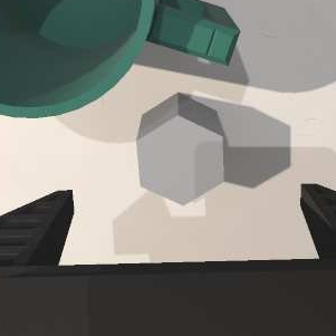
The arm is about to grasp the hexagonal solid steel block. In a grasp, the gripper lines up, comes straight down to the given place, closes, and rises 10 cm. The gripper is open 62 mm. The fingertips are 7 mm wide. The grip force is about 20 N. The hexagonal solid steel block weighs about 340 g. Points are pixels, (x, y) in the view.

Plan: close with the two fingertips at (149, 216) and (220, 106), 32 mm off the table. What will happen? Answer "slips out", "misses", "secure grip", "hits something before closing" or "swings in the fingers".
secure grip
